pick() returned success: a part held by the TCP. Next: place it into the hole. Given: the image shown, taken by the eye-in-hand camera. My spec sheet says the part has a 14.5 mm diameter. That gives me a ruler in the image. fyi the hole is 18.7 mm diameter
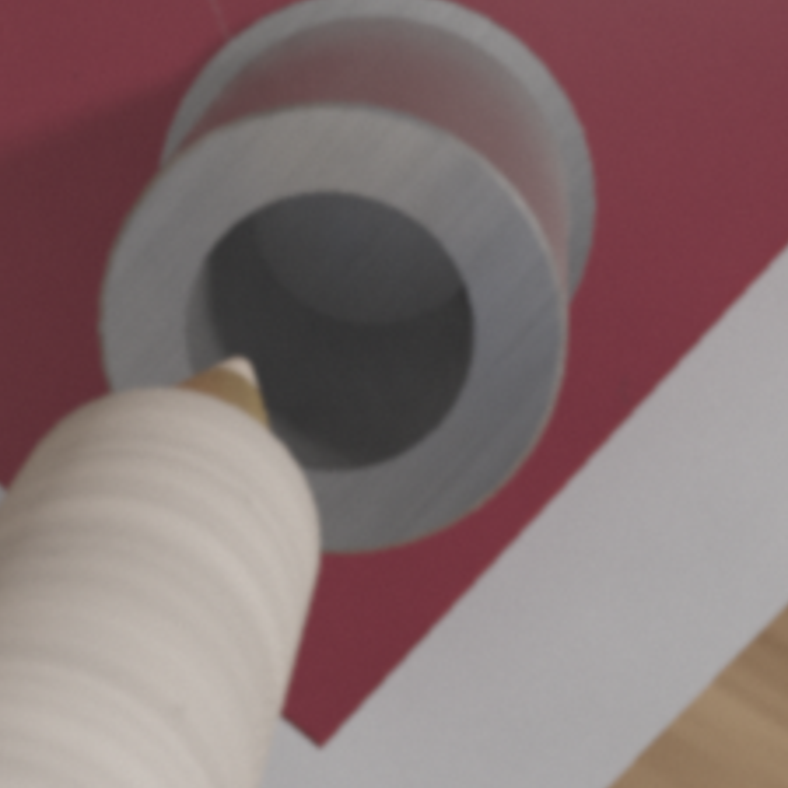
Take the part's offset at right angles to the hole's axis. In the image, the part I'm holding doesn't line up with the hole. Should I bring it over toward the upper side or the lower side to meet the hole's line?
lower

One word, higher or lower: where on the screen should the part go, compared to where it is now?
lower

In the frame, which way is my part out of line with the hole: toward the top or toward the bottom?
top

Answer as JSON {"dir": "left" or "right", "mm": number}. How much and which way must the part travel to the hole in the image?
{"dir": "right", "mm": 3.4}
